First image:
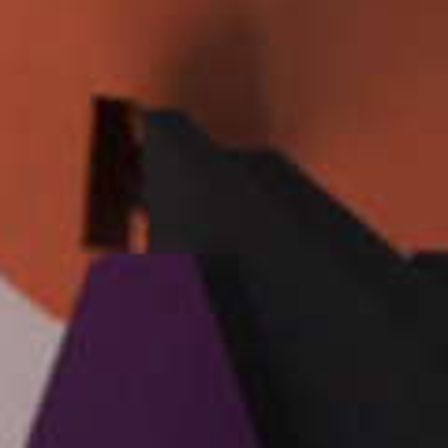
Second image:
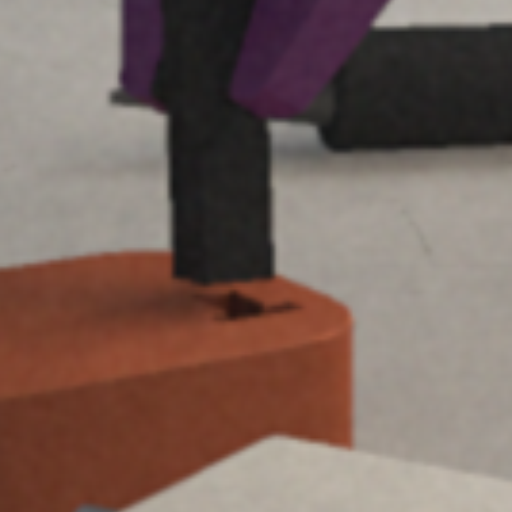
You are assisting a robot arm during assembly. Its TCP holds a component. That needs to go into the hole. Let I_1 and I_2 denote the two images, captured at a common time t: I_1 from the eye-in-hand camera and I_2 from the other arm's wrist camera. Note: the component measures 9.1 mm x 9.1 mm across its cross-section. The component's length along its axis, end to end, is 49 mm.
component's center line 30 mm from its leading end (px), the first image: (418, 404)
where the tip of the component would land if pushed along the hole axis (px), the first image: (208, 175)

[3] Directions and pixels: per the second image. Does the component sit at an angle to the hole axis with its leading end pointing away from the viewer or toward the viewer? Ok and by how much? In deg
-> toward, 10.3°

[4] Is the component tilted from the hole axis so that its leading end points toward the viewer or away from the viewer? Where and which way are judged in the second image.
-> toward
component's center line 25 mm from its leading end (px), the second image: (204, 38)
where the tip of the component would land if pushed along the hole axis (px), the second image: (214, 298)
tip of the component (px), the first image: (211, 181)
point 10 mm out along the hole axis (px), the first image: (174, 216)

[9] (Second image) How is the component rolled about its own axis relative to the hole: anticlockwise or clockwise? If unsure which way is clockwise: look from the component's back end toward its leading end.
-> anticlockwise
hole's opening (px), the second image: (236, 303)
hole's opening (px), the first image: (160, 181)

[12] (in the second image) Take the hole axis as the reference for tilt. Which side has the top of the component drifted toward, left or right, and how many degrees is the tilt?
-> Left, 1.6°

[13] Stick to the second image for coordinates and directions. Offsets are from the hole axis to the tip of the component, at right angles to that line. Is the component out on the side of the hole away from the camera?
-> Yes

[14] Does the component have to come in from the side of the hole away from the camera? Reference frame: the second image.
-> Yes
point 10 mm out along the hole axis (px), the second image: (236, 210)
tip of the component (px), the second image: (213, 280)
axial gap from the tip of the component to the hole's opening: 1.9 mm

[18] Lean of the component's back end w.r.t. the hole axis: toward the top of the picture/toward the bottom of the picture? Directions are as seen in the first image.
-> down
